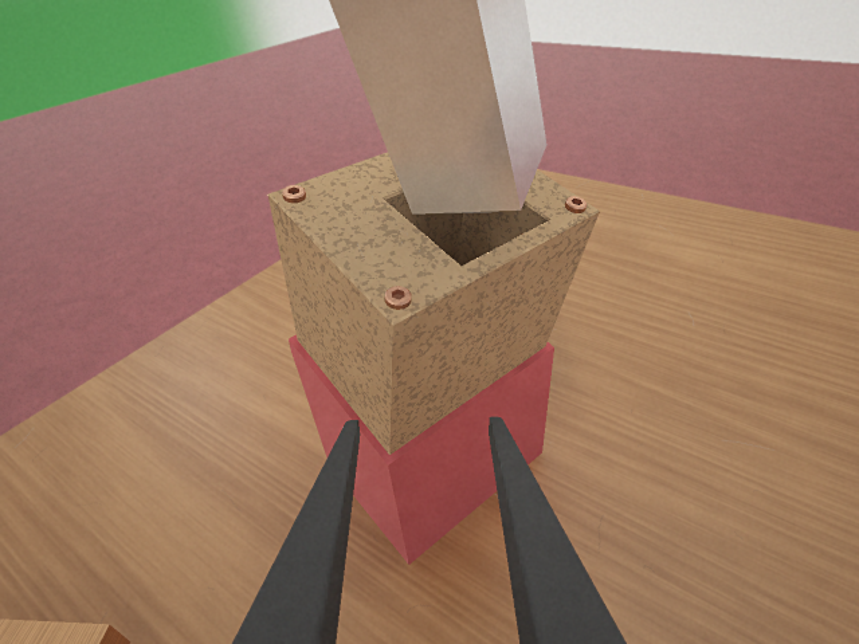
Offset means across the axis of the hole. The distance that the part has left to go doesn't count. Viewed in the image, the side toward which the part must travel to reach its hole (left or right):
Left
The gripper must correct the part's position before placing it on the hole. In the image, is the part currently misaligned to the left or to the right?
To the right
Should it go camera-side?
Yes.
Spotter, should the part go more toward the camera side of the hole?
Yes
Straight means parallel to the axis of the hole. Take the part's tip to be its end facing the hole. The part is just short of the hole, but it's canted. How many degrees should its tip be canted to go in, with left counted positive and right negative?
+22°
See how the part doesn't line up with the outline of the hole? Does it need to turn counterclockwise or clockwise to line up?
clockwise
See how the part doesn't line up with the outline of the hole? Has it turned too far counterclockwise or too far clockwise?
counterclockwise
